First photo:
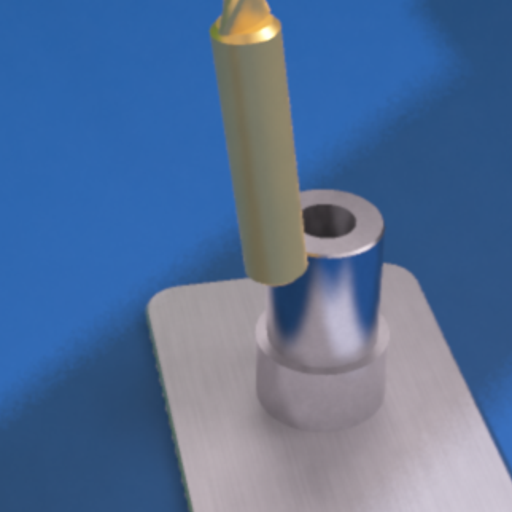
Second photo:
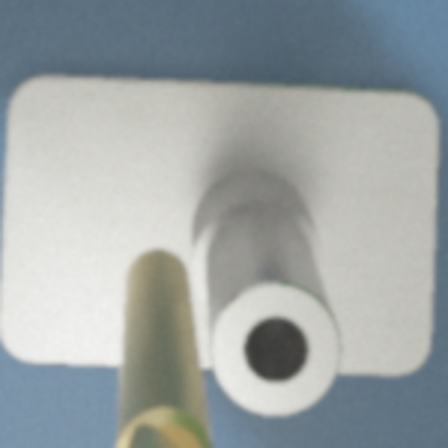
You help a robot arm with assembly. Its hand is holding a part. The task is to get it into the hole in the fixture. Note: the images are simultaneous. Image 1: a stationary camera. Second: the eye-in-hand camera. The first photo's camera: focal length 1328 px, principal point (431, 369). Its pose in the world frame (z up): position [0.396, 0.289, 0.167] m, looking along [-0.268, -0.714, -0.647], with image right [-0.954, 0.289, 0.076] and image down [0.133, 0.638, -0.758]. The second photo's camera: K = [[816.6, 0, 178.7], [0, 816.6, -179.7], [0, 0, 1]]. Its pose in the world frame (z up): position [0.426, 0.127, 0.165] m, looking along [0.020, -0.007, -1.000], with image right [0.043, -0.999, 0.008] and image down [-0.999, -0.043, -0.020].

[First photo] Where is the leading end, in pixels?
(276, 271)
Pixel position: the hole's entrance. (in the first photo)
(326, 221)
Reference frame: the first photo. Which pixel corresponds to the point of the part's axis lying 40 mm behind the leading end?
(245, 28)
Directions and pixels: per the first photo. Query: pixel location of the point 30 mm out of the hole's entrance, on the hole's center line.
(330, 58)
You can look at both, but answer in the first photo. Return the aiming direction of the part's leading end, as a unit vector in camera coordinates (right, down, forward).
[0.03, 0.76, 0.65]
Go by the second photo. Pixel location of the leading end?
(157, 280)
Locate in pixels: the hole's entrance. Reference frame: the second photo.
(276, 349)
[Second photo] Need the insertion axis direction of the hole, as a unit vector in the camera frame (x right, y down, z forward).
[-0.01, 0.02, 1.00]
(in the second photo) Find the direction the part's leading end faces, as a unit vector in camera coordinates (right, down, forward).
[-0.05, 0.12, 0.99]
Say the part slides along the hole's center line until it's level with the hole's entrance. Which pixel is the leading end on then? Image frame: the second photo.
(157, 263)
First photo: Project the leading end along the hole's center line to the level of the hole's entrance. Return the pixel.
(276, 295)
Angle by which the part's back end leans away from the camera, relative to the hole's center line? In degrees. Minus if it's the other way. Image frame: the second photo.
-5.5
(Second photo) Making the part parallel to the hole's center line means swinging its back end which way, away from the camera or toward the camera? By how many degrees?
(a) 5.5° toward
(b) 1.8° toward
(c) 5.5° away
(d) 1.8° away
c
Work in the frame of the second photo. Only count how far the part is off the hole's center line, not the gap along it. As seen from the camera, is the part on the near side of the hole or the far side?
near
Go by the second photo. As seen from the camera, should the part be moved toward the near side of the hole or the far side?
far
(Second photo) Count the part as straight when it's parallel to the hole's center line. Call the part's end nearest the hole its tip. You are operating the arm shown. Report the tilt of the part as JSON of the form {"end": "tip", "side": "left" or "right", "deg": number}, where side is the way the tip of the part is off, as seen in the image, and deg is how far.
{"end": "tip", "side": "left", "deg": 2.7}
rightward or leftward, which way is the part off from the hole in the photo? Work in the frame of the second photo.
leftward
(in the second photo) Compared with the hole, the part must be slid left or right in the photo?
Right
